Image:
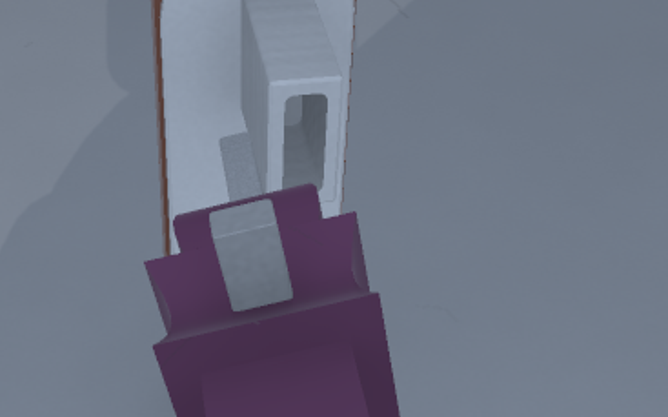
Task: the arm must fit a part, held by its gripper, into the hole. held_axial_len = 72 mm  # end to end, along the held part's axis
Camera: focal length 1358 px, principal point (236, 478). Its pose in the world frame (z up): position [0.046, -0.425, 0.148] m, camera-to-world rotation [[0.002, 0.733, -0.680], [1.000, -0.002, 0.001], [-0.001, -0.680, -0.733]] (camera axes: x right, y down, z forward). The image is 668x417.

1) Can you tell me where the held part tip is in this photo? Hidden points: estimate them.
(244, 178)
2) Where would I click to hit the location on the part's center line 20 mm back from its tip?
(268, 301)
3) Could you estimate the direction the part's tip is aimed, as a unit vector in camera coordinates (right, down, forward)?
[-0.11, -0.73, 0.68]
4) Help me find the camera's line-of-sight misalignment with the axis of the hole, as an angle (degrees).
35.1
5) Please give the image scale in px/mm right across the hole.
9.0
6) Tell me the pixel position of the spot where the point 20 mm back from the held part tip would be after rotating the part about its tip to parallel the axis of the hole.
(275, 300)
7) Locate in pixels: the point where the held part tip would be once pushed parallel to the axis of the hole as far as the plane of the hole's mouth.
(229, 119)
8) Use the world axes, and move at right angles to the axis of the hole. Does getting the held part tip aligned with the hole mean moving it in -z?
yes
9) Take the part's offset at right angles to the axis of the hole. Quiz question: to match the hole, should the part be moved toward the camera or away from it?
Away from it
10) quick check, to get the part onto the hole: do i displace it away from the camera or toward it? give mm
away from the camera, 6 mm
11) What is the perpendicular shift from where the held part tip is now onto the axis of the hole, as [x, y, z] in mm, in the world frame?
[-1.2, 8.4, -4.1]
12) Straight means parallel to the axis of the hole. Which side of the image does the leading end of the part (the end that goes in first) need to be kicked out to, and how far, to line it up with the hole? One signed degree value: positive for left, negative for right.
1.8°
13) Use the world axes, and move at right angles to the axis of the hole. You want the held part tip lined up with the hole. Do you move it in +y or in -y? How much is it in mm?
8 mm +y
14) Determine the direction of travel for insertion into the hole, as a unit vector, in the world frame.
[-0.99, -0.14, 0.00]
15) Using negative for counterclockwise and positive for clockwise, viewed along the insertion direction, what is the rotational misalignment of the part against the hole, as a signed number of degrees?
-11.8°
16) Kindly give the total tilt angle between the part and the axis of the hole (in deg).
1.9
